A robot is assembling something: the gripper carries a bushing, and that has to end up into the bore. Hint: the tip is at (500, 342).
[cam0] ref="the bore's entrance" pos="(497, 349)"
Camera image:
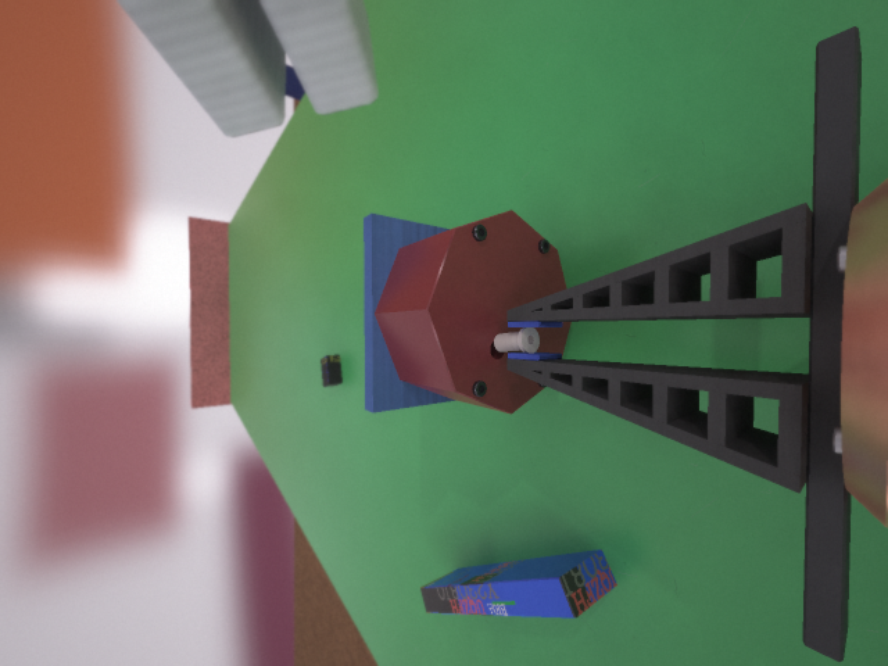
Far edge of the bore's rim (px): (504, 349)
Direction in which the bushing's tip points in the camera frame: [-0.59, 0.08, 0.80]
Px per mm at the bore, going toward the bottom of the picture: 2.4
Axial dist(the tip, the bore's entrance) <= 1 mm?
Yes
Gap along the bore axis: 0.5 mm
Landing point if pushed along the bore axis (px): (499, 342)
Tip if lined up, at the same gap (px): (498, 349)
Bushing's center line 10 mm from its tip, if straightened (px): (518, 343)
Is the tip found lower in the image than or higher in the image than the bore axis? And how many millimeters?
2.8 mm higher
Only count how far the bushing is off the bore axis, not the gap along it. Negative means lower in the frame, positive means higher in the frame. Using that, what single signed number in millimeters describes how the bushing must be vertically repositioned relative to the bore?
-2.8 mm
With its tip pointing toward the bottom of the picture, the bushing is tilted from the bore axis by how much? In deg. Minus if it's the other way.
+5.3
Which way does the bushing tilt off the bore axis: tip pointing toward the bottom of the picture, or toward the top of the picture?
Down
